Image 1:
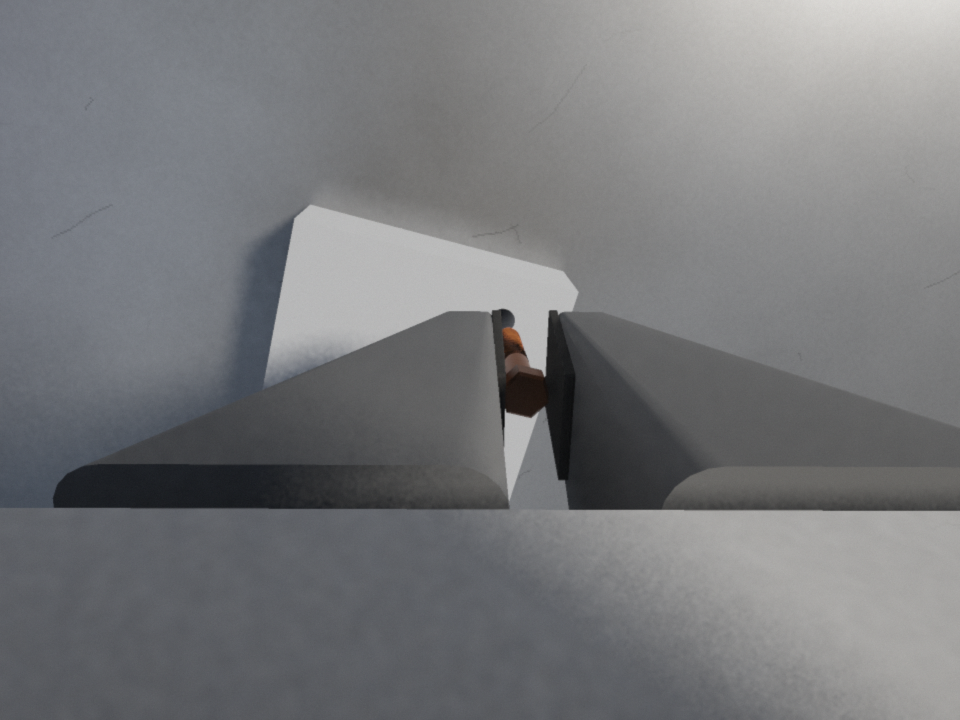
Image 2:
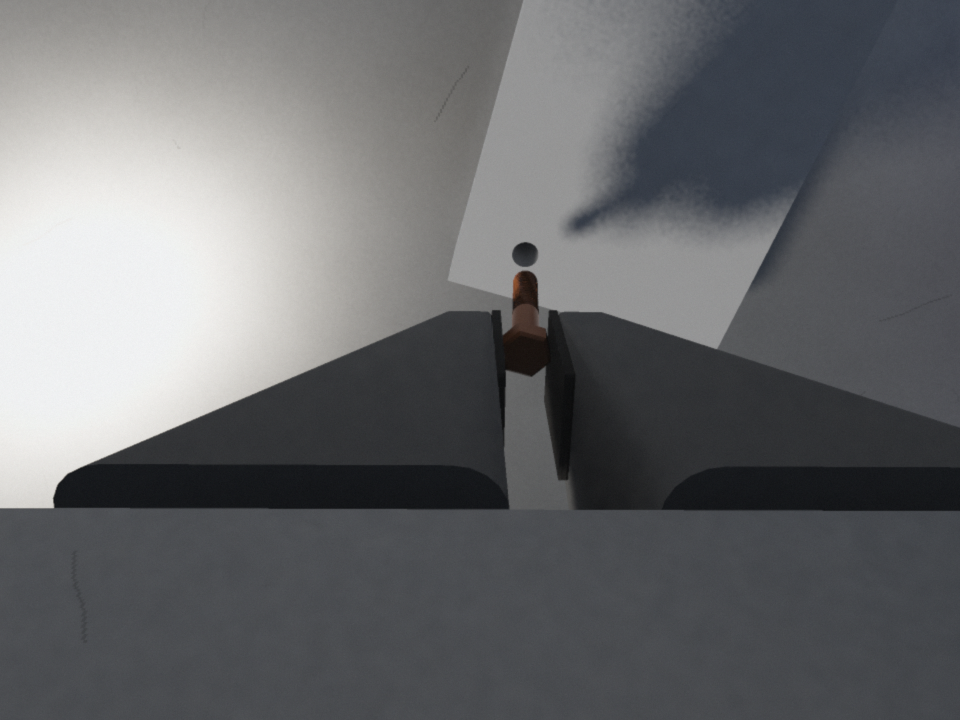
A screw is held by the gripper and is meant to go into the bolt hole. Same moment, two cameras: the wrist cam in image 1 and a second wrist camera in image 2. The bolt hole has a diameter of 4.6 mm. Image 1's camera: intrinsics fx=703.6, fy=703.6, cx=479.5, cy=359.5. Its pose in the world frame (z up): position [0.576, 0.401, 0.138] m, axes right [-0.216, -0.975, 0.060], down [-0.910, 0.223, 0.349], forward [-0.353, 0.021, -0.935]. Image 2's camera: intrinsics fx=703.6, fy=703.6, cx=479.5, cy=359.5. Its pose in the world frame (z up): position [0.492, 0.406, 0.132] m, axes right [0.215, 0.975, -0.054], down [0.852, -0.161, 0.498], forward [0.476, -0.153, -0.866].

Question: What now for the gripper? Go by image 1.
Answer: It's lined up and straight, so slide it straight in.
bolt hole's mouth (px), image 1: (502, 320)
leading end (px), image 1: (508, 338)
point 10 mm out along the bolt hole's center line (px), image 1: (507, 338)
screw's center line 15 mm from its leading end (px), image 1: (518, 370)
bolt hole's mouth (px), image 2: (525, 254)
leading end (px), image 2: (525, 281)
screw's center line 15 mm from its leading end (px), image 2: (525, 323)
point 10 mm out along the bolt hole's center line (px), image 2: (525, 277)
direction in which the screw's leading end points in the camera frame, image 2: [0.05, -0.50, 0.87]
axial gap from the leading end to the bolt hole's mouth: 10.8 mm
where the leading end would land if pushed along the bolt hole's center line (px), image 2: (525, 256)
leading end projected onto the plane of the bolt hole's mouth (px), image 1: (502, 319)
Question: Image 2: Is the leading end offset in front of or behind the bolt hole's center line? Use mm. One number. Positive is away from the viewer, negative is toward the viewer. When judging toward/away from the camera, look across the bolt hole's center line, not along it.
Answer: +0.3
